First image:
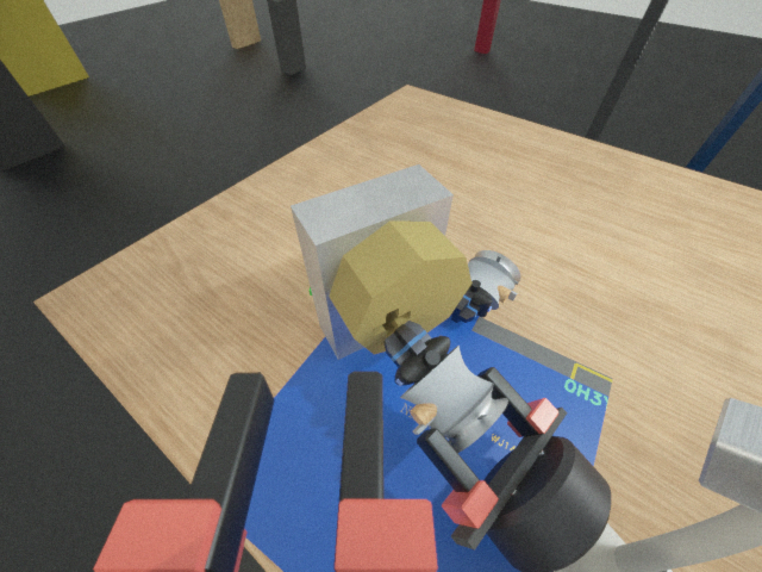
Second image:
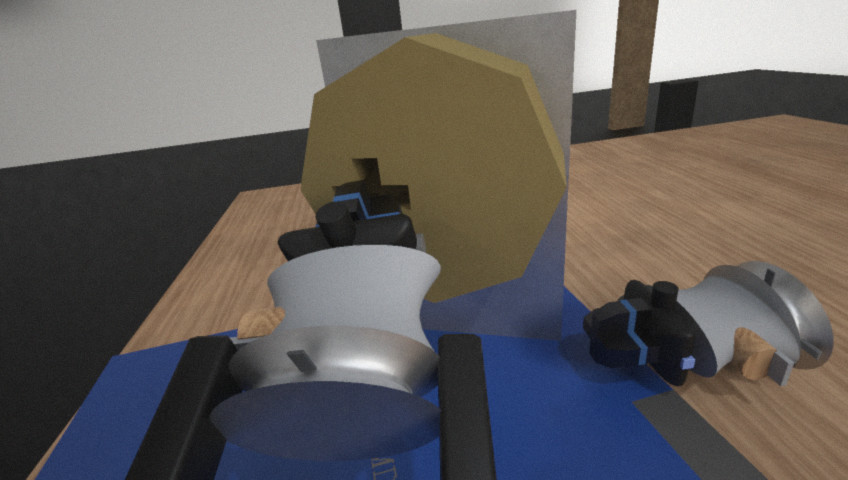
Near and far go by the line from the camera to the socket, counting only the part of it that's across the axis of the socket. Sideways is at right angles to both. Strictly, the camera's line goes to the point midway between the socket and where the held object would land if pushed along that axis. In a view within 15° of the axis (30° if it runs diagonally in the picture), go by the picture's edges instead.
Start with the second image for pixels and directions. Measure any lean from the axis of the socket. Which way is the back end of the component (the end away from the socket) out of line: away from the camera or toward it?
Away from the camera

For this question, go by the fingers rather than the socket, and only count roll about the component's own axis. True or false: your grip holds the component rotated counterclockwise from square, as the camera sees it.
True

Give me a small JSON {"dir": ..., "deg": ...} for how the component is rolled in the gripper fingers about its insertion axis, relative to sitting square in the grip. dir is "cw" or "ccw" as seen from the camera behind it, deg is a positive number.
{"dir": "ccw", "deg": 11}

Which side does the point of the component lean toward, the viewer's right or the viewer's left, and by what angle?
The viewer's left, 22°

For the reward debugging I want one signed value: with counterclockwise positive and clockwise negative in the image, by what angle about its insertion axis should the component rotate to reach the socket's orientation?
-3°

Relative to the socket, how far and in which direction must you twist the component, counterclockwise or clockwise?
Twist it 3° clockwise.
